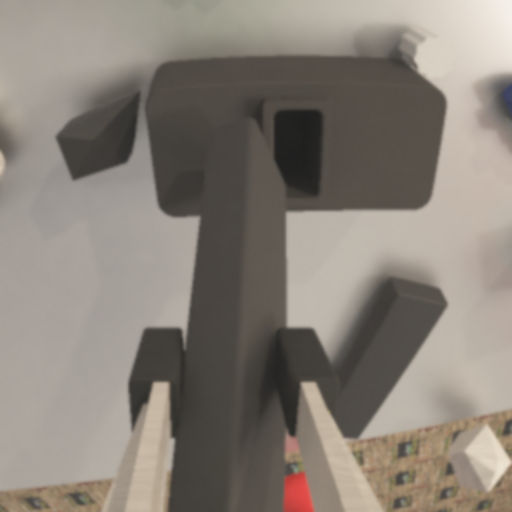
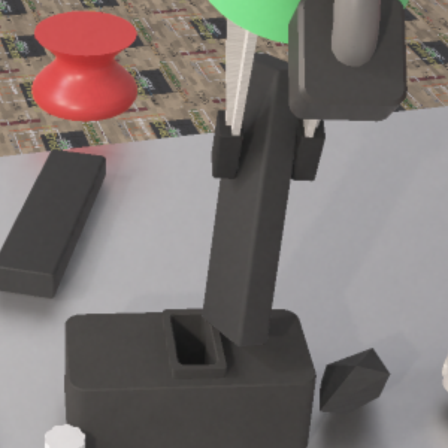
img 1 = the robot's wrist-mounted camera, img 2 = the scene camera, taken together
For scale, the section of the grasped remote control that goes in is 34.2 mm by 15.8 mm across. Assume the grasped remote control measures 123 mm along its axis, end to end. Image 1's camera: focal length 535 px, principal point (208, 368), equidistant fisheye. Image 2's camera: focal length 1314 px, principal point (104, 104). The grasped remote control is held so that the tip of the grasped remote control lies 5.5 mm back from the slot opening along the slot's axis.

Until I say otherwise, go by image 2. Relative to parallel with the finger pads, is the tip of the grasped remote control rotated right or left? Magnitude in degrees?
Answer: 4 degrees left
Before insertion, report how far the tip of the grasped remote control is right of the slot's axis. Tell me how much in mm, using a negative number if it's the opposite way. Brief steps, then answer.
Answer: Tip at (233, 330), slot at (193, 338)
Gap along the axis ≈ 5.5 mm
Pushed straight in, it lands at (232, 340)
Its miss has a component of 39.2 px right
Scale that way ≈ 2.25 px/mm
Offset = 39.2 / 2.25 = 17.4 mm
=> 17.4
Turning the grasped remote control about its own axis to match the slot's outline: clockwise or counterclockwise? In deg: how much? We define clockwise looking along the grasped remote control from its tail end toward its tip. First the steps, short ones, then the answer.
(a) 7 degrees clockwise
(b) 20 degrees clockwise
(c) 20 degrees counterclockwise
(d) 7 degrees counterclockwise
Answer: Across its tip, its midline runs from (219, 331) to (247, 329)
Matched to the slot, that would run from (217, 329) to (249, 331)
So it's rolled about 20° counterclockwise
=> b
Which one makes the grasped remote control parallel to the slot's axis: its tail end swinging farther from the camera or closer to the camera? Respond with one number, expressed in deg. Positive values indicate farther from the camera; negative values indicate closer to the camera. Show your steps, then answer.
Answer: Tip at (233, 330)
50 mm back along its center line: (248, 223)
If it were straight, that would be at (241, 237)
The difference has a component of 18.2 px farther from the camera
At about 1.3 px/mm, that's 18.2 / 1.3 = 14.0 mm
Its tail end leans asin(14.0 / 50) = 16° that way, so its tip points closer to the camera
=> -16
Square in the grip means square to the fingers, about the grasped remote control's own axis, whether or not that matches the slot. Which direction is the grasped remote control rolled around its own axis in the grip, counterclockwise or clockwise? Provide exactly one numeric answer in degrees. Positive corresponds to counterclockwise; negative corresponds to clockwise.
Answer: 24
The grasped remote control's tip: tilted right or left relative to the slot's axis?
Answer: Left
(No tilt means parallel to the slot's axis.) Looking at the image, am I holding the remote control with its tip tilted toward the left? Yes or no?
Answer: Yes
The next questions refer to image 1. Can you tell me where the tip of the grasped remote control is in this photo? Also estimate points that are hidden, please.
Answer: (249, 158)
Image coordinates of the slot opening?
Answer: (297, 156)
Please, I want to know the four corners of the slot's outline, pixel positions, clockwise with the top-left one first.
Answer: (273, 110), (322, 110), (318, 198), (273, 200)
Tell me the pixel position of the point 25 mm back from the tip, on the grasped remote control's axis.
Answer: (247, 209)
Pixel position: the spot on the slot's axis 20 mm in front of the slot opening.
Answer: (306, 181)
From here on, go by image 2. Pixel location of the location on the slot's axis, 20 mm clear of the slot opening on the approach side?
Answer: (196, 302)
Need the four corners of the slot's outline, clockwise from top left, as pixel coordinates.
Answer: (170, 313), (207, 313), (217, 363), (179, 364)
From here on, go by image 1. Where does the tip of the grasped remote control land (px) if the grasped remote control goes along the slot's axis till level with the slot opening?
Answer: (248, 152)
